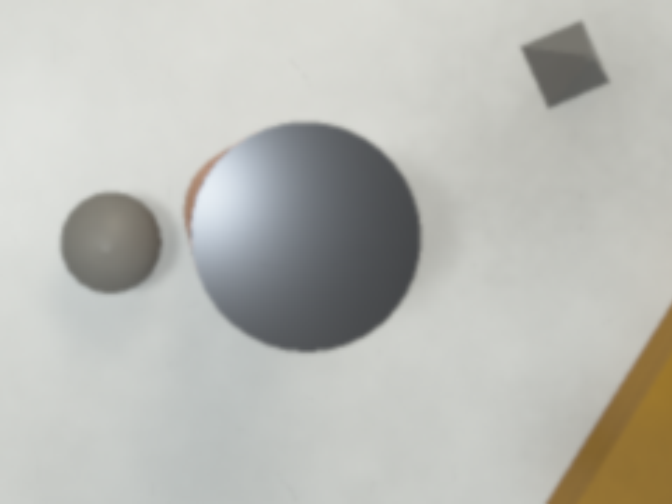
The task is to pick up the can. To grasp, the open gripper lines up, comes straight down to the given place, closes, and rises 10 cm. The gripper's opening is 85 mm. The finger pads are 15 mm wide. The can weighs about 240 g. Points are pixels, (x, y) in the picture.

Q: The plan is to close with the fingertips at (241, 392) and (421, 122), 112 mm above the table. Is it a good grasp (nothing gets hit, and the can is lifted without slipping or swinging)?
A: Yes
